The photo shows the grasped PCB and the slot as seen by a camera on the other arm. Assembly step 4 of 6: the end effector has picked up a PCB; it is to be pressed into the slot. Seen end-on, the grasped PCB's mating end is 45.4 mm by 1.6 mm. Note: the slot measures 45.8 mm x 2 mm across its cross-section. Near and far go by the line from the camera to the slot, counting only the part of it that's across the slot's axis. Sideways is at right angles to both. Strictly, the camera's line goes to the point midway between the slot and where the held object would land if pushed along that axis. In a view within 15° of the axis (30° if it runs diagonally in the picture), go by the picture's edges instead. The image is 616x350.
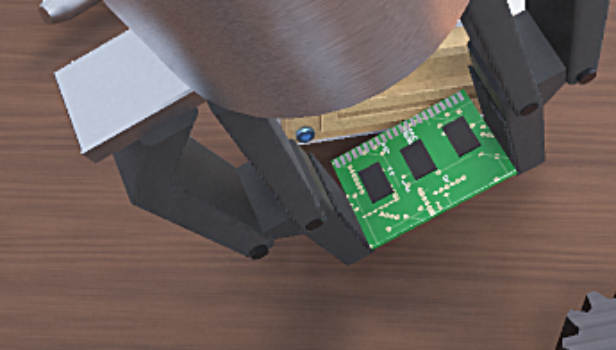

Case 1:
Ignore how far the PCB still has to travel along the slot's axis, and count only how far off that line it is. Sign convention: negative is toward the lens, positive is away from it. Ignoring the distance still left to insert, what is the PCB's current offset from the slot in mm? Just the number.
2

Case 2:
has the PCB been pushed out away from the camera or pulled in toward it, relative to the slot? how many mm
pushed out away from the camera, 2 mm

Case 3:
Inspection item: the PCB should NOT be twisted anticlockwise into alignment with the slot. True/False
True

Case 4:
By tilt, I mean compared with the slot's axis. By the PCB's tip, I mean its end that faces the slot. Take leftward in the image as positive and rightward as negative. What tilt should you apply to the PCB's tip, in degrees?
-5°

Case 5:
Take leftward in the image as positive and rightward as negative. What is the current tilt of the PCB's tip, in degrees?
5°

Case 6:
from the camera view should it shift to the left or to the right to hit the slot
to the right

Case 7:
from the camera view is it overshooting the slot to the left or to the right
to the left
